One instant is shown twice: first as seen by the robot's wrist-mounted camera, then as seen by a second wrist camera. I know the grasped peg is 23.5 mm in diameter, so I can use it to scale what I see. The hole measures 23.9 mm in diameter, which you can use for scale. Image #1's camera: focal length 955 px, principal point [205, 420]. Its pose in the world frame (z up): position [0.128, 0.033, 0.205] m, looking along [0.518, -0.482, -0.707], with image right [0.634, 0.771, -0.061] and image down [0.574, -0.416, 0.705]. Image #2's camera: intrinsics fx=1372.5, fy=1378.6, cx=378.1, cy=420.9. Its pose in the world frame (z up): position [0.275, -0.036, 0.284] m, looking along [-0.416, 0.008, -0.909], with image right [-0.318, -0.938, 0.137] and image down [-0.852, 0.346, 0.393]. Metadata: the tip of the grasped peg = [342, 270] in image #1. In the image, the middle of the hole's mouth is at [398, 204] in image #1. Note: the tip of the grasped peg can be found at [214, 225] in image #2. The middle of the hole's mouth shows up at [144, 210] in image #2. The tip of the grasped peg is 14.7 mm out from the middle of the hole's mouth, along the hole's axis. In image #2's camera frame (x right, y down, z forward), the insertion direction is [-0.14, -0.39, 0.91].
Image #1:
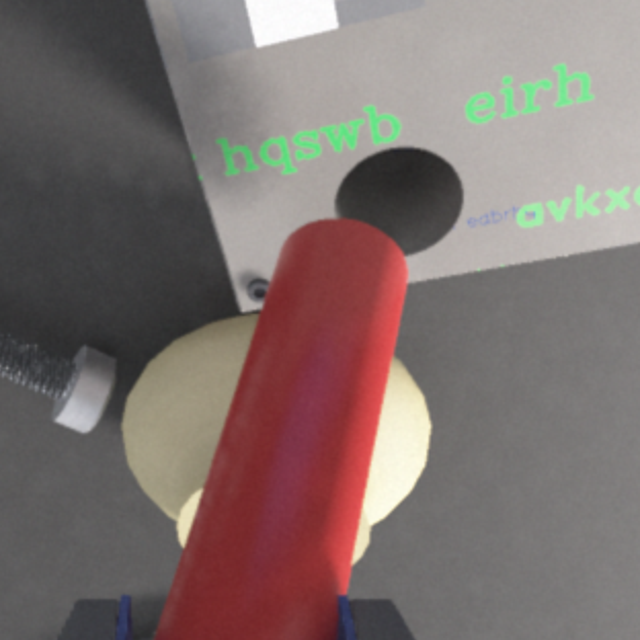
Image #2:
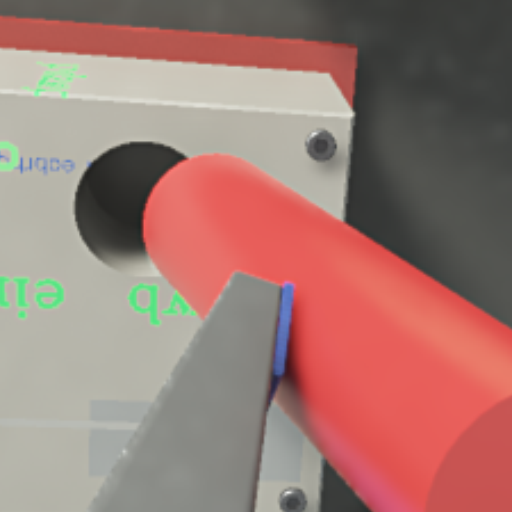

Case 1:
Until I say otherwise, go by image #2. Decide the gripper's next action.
Swing the grasped peg's back end 13° to the left, pivoting on its tip. Move the grasped peg 11.6 mm to the left and 0.8 mm toward the bottom of the picture. Then slide it straight in.

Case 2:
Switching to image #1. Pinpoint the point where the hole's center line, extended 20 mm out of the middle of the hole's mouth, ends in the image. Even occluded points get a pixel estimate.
[407, 267]

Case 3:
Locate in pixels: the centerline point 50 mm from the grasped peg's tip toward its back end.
[284, 492]

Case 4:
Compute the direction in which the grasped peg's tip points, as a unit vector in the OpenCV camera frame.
[0.26, -0.76, 0.60]

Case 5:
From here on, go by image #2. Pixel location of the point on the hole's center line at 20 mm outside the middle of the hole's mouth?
[142, 242]

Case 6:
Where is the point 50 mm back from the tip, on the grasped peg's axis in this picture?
[310, 307]

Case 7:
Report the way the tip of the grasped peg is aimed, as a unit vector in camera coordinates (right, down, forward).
[-0.36, -0.34, 0.87]

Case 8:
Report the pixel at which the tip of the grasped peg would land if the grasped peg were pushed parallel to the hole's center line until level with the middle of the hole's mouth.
[212, 203]

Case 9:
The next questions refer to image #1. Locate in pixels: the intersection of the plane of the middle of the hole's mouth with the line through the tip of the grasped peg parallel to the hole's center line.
[338, 224]
